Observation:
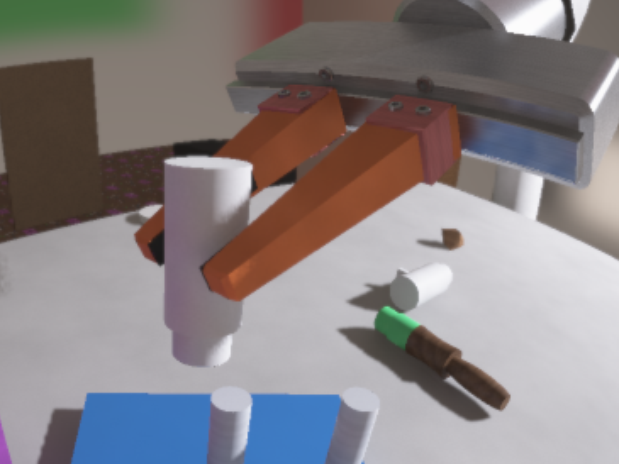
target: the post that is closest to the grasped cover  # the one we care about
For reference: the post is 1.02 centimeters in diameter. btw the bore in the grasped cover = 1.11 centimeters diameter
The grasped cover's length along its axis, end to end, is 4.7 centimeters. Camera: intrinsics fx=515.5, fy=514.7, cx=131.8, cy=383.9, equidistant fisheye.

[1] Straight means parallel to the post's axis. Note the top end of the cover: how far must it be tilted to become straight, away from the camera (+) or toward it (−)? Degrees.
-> -4.2°
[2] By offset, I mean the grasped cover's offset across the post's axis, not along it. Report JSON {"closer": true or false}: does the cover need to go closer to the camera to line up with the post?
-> {"closer": true}
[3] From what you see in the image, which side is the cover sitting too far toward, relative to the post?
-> The left
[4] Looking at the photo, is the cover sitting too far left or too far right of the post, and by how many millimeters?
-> Too far left, 8.3 mm
